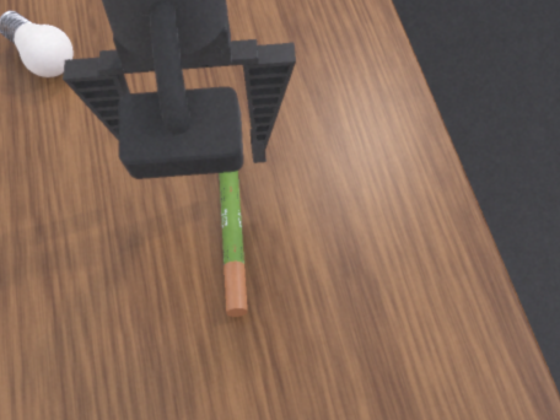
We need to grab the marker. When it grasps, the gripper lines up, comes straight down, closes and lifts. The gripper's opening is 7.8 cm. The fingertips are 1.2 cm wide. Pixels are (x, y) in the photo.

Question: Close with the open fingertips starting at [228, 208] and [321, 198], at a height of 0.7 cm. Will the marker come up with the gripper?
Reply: No
